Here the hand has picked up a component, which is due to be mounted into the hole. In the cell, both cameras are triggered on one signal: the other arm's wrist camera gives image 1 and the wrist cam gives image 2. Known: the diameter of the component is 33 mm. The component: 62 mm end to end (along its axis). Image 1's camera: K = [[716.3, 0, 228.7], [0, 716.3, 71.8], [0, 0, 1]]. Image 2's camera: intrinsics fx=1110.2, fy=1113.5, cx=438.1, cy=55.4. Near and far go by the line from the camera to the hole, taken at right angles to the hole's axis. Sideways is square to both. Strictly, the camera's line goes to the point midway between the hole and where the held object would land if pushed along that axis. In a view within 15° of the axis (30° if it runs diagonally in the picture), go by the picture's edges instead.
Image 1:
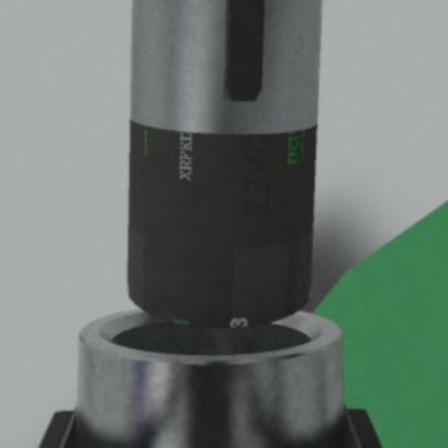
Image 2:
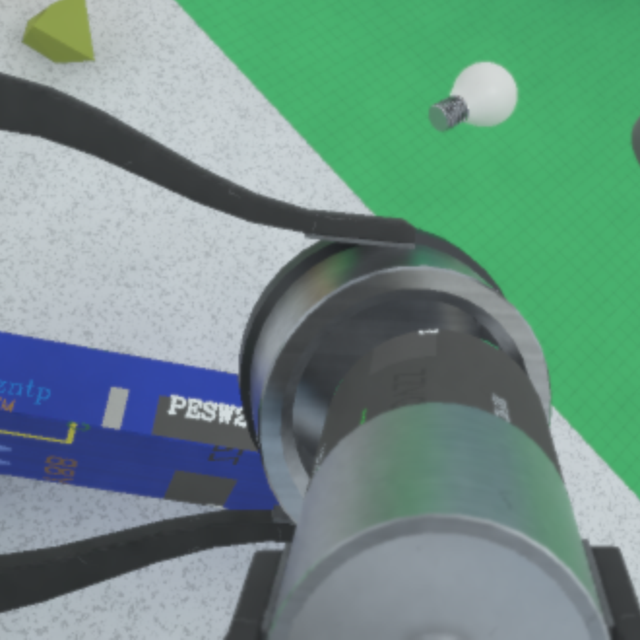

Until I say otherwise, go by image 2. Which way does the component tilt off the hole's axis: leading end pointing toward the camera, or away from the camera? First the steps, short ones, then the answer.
Leading end at (436, 440)
50 mm back along its center line: (437, 627)
If it were straight, that would be at (545, 621)
The difference has a component of 50.6 px toward the camera
At about 9.04 px/mm, that's 50.6 / 9.04 = 5.6 mm
Its rear end leans asin(5.6 / 50) = 6° that way, so its leading end points away from the camera
Final answer: Away
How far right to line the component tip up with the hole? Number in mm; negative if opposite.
-1.5
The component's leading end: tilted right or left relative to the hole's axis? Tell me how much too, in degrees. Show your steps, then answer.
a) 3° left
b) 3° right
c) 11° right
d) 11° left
Leading end at (436, 440)
50 mm back along its center line: (437, 627)
If it were straight, that would be at (545, 621)
The difference has a component of 96.0 px left
At about 10.05 px/mm, that's 96.0 / 10.05 = 9.6 mm
Its rear end leans asin(9.6 / 50) = 11° that way, so its leading end points right
Final answer: c
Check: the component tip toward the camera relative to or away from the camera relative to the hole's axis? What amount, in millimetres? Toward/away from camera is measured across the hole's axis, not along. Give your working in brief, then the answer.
Image 2: leading end at (436, 440), hole at (409, 416)
Image 1: leading end at (218, 289), hole at (211, 327)
Let g be the gap along the axis, d the offset away from image 2's camera, and s the offset to the right in image 2
s ≈ 1.5 mm
In image 2 it looks 4.9 mm out along the axis: 0.39 g + 0.92 d - 0.01 s = 4.9
In image 1 it looks 6.4 mm out along the axis: 0.98 g + 0.12 d + 0.17 s = 6.4
Solving: g = 5.9 mm, d = 2.8 mm
Final answer: Away, 2.8 mm
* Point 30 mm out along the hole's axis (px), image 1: (212, 155)
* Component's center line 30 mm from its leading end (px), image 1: (223, 124)
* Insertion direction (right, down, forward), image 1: [0.00, 0.99, -0.13]
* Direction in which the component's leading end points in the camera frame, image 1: [-0.03, 1.00, 0.09]
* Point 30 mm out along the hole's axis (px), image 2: (458, 500)
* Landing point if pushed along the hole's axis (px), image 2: (427, 425)
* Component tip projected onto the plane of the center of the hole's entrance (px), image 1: (218, 323)
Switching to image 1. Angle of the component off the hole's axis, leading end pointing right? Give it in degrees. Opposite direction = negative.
-1
